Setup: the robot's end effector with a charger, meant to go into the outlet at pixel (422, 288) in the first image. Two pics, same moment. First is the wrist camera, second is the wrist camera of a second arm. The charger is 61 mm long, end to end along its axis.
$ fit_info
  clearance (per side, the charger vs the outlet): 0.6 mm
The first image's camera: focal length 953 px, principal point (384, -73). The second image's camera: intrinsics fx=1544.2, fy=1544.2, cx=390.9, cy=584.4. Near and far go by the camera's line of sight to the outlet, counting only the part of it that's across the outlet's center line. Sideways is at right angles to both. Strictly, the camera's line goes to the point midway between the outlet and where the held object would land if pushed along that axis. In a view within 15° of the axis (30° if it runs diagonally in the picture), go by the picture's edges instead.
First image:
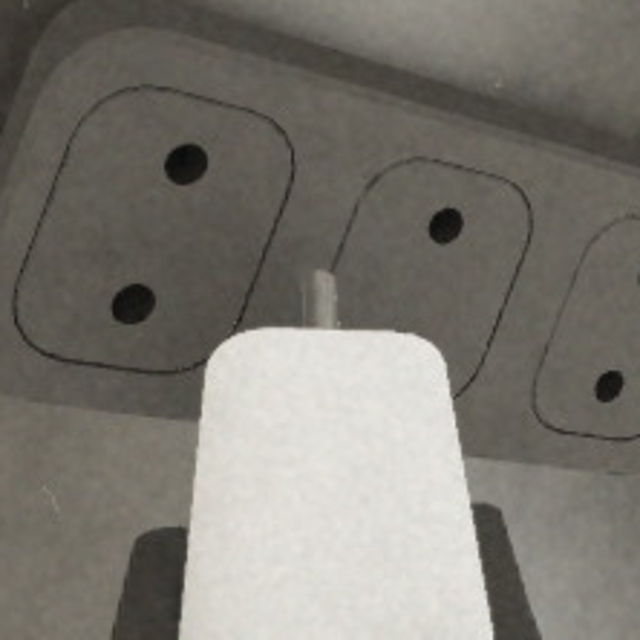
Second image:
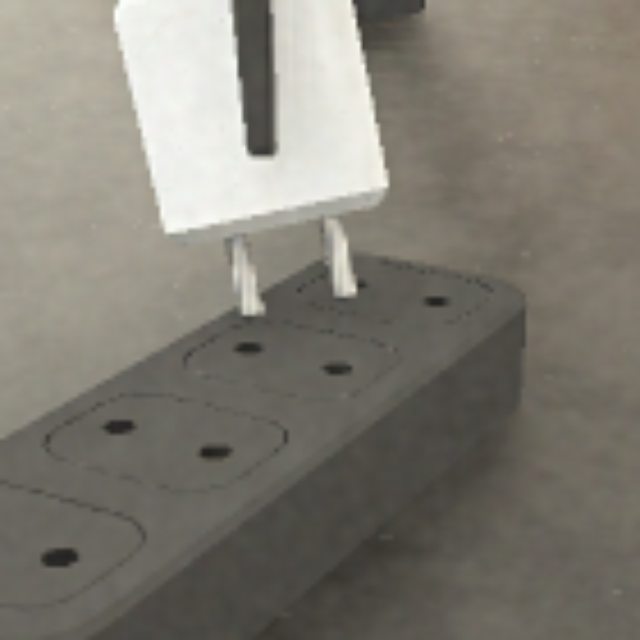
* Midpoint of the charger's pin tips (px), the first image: (311, 335)
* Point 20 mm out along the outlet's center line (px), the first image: (486, 370)
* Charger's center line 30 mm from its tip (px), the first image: (316, 564)
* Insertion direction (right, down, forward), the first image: [-0.36, -0.16, 0.92]
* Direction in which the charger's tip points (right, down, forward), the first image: [-0.09, -0.40, 0.91]
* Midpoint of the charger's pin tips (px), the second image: (299, 307)
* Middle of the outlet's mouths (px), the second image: (292, 358)
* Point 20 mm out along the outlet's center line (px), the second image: (289, 252)
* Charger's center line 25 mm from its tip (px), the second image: (270, 174)
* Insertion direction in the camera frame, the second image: [-0.01, 0.86, 0.52]
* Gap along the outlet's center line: 3.2 mm
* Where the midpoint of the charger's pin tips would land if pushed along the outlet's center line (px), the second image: (299, 323)
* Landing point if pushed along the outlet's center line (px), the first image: (304, 322)

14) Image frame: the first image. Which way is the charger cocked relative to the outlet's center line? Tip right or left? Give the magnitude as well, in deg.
Right, 20 degrees

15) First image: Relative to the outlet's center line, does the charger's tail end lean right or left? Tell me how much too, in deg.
Left, 20 degrees

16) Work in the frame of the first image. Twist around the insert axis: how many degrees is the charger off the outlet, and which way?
18°, counterclockwise

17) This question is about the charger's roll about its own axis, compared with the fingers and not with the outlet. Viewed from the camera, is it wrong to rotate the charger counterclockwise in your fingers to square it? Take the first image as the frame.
No

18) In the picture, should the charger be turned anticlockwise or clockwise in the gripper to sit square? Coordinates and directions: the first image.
anticlockwise

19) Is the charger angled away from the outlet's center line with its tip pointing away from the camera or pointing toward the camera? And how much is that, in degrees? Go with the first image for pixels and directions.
Toward, 5 degrees

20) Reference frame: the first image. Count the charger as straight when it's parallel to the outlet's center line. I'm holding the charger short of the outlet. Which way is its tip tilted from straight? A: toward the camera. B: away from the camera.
A

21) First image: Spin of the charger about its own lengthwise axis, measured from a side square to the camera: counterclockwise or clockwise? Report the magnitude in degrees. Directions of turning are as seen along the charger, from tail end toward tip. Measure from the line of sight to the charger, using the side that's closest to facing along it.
Clockwise, 7 degrees

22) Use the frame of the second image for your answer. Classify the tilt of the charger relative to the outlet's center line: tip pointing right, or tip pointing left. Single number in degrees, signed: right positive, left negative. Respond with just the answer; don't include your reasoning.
11
